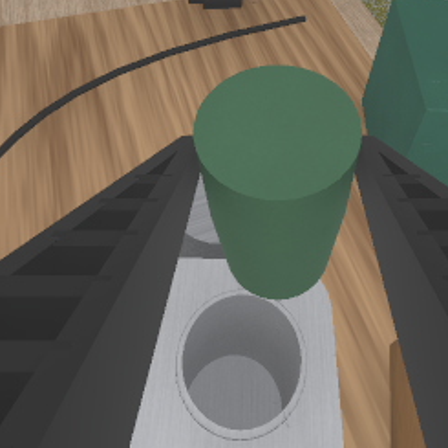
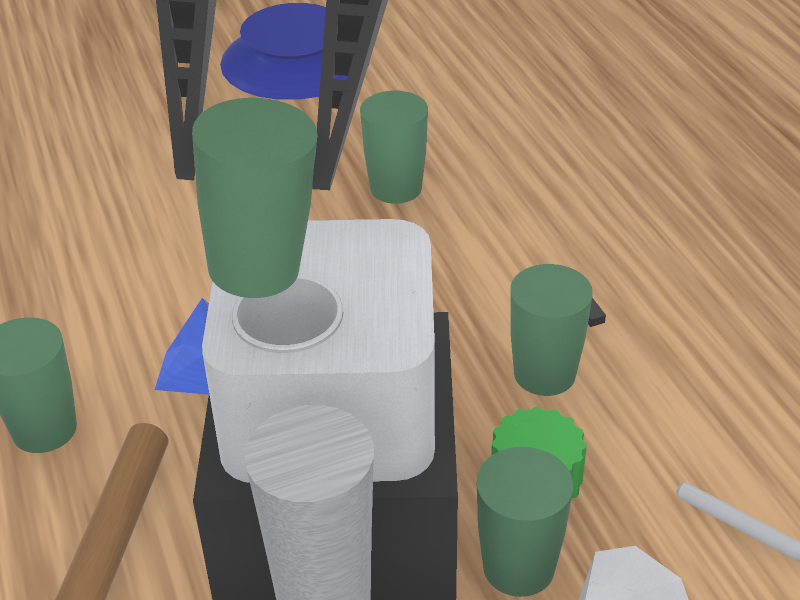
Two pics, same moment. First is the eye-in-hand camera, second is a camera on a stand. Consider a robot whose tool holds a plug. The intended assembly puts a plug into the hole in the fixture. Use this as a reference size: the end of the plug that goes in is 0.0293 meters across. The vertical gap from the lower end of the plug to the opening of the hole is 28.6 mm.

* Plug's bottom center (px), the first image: (277, 245)
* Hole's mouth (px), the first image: (242, 356)
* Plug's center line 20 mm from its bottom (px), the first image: (277, 198)
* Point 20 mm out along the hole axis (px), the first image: (247, 324)
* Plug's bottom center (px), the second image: (253, 267)
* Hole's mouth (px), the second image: (287, 310)
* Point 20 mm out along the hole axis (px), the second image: (281, 258)
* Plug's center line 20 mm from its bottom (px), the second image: (254, 209)
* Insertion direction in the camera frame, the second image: [0.02, 0.75, 0.66]
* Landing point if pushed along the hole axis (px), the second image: (263, 344)
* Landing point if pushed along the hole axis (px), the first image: (266, 297)

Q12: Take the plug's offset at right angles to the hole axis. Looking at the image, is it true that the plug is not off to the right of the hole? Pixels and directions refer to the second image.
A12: Yes

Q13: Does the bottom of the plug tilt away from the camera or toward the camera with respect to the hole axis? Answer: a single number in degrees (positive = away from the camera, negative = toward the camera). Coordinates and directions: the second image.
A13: 1

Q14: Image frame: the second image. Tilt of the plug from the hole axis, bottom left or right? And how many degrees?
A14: 6° left

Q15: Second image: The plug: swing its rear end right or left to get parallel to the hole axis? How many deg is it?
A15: 6° left

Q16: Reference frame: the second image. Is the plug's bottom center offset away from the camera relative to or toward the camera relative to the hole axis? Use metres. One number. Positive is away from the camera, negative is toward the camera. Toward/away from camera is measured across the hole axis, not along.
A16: -0.013

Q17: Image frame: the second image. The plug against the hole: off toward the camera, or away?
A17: toward the camera

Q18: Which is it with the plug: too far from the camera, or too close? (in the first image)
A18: Too far from the camera, 15 mm.

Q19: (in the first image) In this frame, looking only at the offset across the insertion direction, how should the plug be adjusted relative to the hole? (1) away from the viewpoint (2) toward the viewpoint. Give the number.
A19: 2

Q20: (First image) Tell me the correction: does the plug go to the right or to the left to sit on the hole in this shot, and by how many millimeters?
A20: To the left, 3 millimeters

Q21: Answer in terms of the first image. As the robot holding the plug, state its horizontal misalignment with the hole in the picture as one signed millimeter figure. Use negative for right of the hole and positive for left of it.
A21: -3 mm

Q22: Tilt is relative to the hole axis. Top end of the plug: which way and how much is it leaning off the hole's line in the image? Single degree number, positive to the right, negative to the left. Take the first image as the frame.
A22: -6°
